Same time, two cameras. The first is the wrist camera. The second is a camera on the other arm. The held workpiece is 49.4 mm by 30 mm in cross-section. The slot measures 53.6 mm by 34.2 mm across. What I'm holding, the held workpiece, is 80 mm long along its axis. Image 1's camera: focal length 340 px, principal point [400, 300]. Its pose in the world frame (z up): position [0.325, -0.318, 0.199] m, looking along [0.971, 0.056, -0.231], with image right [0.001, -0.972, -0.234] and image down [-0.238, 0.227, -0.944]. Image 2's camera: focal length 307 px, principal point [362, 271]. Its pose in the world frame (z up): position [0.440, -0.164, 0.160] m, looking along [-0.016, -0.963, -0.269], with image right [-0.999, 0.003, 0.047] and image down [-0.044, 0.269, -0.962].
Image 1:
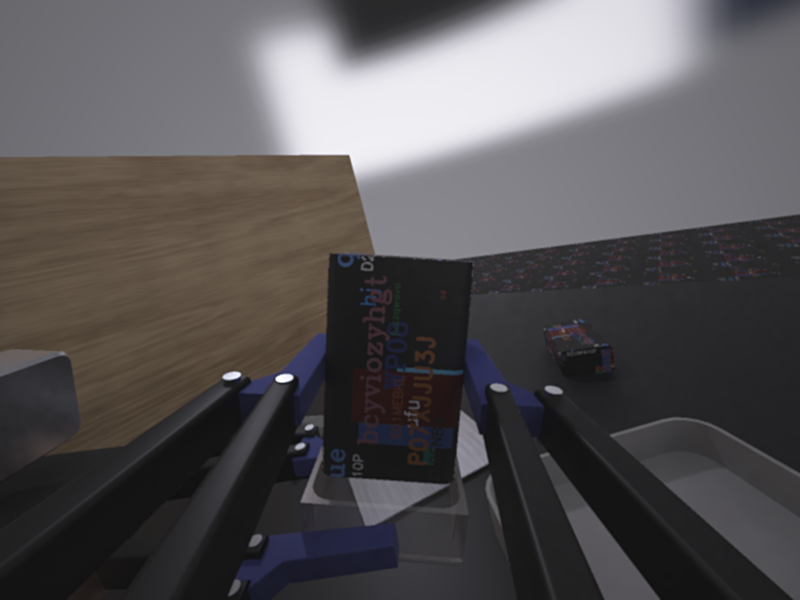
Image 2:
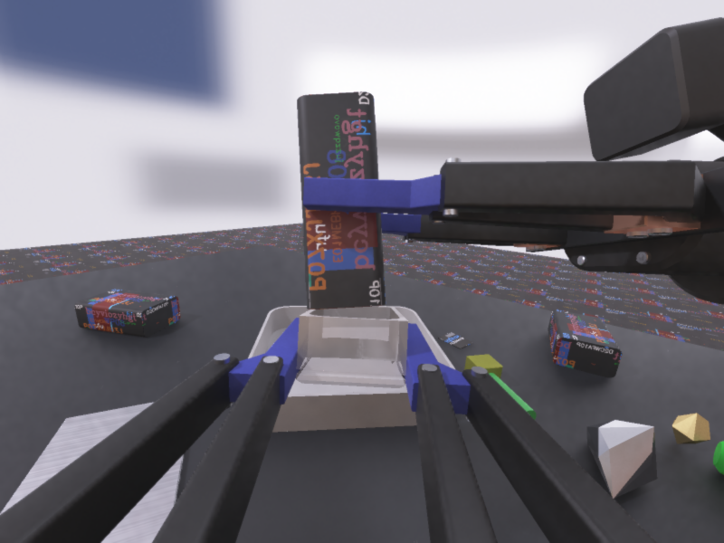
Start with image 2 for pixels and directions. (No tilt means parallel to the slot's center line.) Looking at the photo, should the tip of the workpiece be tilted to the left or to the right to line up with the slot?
To the left.

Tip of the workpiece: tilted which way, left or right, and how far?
6° to the right

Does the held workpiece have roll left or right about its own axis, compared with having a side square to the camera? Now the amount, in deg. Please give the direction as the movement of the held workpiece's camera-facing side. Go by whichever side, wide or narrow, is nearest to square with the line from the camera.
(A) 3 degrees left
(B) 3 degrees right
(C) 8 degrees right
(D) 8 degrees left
A

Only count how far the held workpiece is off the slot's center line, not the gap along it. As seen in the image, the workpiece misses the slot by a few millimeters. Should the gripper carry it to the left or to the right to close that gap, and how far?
To the right, 3.2 mm

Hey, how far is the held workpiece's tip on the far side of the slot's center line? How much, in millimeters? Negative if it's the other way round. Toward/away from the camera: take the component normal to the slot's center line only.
+0.4

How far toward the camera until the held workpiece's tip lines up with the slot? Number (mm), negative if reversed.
+0.4

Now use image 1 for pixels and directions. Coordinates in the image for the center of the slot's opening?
[387, 468]

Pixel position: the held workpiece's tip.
[389, 456]

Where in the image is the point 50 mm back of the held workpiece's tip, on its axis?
[397, 335]

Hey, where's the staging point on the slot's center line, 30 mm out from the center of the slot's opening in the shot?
[392, 400]

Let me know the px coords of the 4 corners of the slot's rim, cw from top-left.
[330, 436], [450, 445], [462, 509], [307, 498]

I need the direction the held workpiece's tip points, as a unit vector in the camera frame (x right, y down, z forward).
[-0.06, 0.99, 0.14]

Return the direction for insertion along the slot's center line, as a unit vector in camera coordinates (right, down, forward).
[-0.06, 0.97, 0.24]

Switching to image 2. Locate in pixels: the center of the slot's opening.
[356, 310]

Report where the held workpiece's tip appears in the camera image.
[349, 302]

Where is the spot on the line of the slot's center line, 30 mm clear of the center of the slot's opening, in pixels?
[359, 242]

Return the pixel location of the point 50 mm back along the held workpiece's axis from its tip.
[343, 190]

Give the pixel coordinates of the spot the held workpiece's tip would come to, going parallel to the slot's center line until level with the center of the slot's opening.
[348, 309]

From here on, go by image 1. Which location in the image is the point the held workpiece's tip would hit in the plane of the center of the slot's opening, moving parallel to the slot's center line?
[389, 462]
